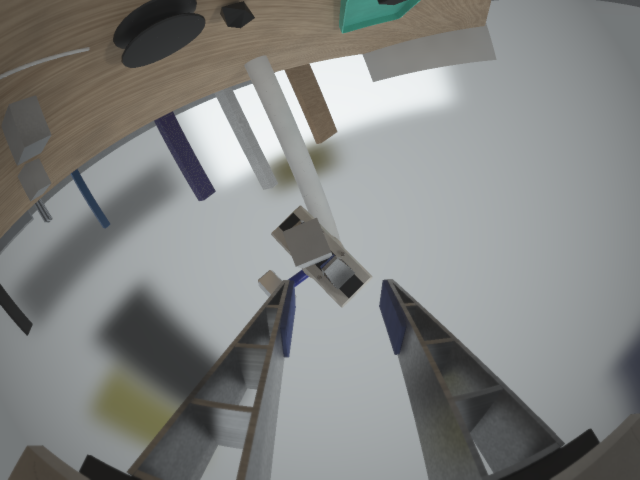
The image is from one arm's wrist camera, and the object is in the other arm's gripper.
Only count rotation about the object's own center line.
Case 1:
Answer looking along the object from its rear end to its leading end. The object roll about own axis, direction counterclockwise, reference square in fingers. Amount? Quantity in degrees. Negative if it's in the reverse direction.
22
